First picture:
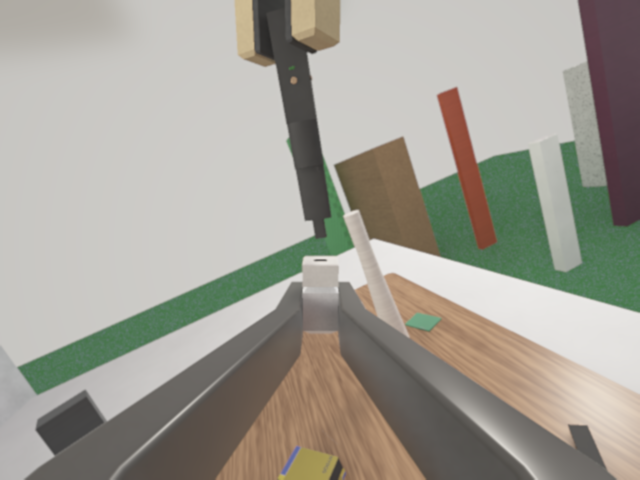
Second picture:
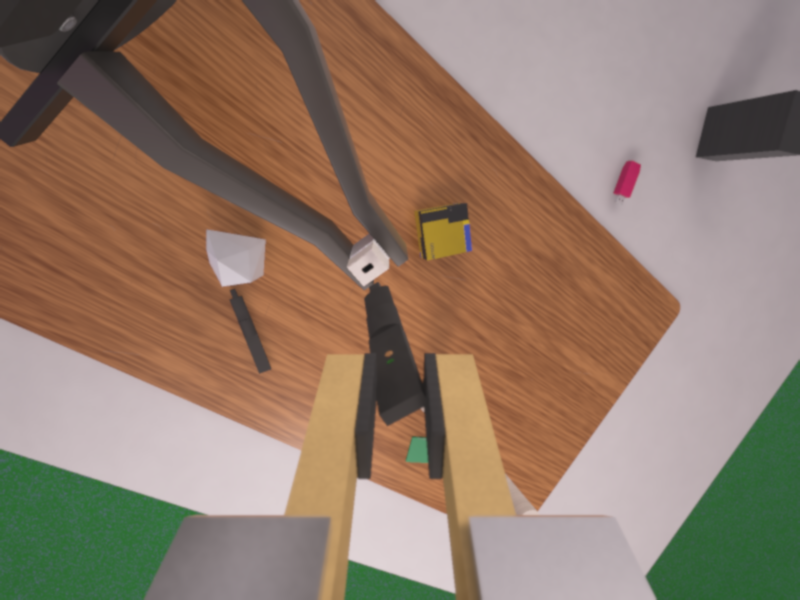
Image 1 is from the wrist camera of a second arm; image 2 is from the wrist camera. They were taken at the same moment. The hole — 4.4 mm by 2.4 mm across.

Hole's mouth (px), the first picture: [320, 260]
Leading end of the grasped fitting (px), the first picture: [321, 237]
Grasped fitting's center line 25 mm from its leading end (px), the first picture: [308, 158]
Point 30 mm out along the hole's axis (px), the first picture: [320, 161]
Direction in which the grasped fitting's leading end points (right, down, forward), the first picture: [0.16, 0.96, 0.21]
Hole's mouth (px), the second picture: [367, 268]
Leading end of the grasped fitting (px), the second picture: [374, 286]
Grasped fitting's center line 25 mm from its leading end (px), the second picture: [382, 318]
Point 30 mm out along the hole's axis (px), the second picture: [360, 311]
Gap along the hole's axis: 6.2 mm
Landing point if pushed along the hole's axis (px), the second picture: [375, 278]
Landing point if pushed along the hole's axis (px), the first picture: [321, 256]

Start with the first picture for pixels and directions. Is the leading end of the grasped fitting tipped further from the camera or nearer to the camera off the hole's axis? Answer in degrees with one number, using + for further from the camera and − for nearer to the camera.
-1

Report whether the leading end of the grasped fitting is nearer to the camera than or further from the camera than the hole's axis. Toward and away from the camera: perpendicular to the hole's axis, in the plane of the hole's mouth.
Further

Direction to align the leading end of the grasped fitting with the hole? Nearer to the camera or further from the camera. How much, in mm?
4.6 mm nearer

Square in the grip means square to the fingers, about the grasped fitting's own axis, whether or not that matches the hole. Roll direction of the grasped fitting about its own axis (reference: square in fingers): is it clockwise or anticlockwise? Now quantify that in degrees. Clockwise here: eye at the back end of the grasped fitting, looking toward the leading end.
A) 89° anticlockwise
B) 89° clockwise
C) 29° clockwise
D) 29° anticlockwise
D

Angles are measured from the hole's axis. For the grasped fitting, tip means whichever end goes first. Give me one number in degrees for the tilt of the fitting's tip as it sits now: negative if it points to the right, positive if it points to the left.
-9°

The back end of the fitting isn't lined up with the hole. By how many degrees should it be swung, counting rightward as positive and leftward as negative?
+9°

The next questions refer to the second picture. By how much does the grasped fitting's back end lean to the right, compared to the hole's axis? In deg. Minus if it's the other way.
7

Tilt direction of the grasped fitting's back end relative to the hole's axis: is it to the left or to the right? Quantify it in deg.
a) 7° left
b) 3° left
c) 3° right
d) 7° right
d
